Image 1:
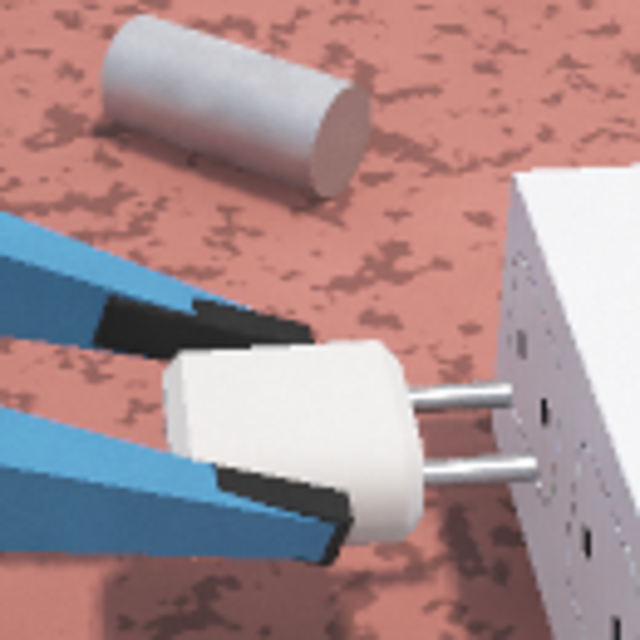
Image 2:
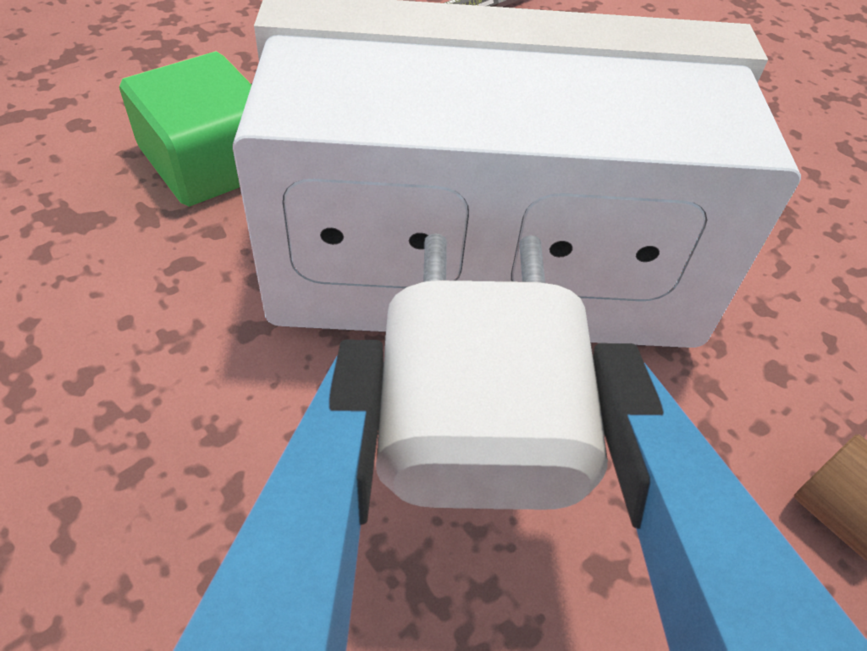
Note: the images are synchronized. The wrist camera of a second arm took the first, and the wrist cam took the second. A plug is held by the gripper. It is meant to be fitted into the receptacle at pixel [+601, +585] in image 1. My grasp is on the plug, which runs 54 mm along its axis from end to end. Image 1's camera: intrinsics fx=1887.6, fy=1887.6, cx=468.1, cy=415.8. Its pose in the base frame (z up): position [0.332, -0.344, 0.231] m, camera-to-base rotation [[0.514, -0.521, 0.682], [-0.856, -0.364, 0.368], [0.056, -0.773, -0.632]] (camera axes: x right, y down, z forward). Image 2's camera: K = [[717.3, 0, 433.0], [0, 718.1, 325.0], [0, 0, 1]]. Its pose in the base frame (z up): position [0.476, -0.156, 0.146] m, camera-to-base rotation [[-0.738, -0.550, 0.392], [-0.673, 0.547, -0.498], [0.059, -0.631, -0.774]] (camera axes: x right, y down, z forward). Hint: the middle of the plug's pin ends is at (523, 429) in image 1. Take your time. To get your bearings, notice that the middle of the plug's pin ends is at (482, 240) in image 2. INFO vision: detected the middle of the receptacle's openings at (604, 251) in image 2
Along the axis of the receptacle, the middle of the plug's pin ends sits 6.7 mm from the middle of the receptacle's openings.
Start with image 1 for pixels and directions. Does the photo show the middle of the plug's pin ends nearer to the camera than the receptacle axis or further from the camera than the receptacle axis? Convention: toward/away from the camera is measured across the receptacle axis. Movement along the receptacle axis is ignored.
Further
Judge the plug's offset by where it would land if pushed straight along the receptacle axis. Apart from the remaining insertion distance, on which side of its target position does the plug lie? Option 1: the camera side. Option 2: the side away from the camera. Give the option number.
2
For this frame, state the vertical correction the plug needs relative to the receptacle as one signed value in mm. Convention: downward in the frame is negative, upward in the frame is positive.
-24 mm
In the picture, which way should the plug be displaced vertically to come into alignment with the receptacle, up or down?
Down
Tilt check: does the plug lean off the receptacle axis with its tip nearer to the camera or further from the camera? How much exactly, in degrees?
0.0°
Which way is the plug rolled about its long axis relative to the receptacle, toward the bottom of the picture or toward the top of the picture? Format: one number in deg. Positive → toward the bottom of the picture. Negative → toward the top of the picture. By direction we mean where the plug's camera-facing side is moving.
-3.0
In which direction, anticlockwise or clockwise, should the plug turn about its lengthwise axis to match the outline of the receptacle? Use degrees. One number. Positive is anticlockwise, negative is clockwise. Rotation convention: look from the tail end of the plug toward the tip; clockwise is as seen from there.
-3.0
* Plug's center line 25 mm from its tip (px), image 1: (362, 441)
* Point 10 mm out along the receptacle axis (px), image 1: (534, 591)
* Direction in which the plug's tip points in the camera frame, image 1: [0.98, -0.07, 0.17]
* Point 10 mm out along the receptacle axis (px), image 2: (610, 285)
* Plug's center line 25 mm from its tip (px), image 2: (486, 338)
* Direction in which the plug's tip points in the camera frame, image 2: [0.02, -0.77, 0.63]
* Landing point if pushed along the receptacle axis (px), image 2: (482, 218)
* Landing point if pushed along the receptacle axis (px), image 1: (565, 426)
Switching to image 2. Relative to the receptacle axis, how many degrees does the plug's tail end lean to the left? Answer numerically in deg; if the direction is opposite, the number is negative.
0.0
